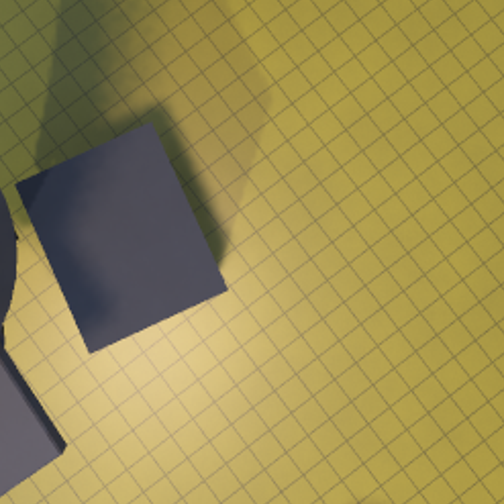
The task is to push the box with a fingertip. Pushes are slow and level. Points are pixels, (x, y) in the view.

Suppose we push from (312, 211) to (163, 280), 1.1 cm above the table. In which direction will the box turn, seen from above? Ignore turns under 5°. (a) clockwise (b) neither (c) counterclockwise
a
